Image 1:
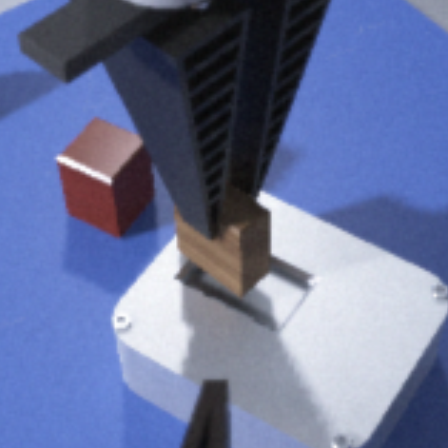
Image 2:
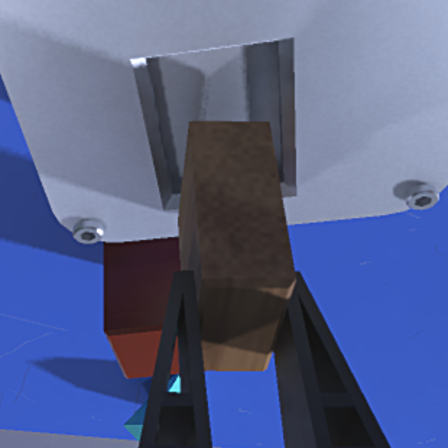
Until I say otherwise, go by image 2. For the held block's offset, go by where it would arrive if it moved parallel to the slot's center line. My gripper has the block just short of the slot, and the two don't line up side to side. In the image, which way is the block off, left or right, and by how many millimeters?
Left, 1 mm

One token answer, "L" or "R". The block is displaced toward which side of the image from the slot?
L

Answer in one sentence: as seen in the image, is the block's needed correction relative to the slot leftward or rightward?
Its needed correction is rightward.

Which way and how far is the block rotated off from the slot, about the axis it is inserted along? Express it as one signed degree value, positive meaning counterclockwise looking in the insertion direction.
-10°

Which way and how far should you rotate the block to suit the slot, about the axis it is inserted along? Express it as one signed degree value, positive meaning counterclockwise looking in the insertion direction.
+10°

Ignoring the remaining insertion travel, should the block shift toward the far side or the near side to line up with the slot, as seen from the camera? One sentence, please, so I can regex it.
It should shift toward the near side.

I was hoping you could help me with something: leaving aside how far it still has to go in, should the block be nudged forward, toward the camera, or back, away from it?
forward

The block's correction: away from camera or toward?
Toward the camera.
